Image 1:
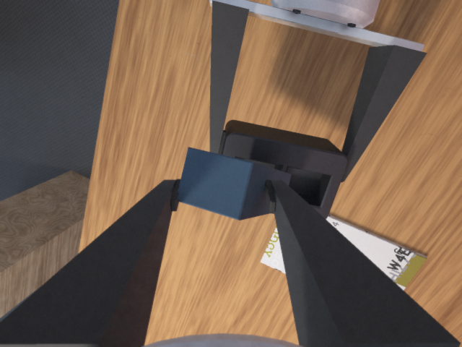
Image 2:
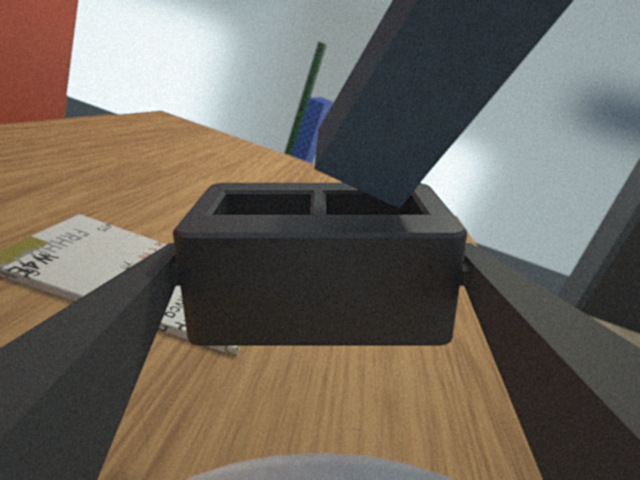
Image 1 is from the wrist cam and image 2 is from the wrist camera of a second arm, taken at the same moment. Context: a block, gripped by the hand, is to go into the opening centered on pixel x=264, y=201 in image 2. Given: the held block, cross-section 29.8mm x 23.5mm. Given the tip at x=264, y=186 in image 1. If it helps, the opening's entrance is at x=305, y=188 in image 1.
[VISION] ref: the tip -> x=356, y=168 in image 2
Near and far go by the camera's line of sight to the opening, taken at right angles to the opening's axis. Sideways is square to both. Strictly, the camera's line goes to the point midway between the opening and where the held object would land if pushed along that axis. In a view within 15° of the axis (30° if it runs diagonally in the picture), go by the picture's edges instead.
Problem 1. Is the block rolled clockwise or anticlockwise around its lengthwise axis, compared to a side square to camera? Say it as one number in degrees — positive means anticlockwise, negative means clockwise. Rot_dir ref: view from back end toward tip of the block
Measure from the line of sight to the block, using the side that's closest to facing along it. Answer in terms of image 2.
19

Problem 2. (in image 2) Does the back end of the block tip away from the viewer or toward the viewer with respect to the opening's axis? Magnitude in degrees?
toward, 22°

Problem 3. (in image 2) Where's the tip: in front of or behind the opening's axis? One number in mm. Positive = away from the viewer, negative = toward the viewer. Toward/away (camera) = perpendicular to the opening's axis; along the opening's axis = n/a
-1.0

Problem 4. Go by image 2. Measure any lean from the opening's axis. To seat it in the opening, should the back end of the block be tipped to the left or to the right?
left

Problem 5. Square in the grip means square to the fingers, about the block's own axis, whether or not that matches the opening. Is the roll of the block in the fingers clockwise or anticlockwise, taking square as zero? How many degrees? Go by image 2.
clockwise, 14°

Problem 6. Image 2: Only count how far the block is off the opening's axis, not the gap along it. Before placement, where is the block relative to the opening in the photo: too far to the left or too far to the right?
It's too far to the right.

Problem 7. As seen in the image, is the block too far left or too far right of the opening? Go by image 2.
Too far right

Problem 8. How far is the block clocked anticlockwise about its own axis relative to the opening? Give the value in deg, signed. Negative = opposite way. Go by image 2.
2
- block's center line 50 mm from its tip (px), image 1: x=238, y=184
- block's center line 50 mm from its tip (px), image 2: x=458, y=21
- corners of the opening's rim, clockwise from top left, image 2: x=225, y=190, x=311, y=190, x=310, y=213, x=209, y=213
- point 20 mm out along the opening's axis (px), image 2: x=261, y=140
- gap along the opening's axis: 11.1 mm
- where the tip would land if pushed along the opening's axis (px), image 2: x=355, y=201
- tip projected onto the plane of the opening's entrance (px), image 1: x=262, y=179

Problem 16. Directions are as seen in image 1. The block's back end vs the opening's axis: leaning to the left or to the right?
left

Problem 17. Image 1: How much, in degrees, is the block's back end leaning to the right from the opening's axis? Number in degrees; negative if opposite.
-10
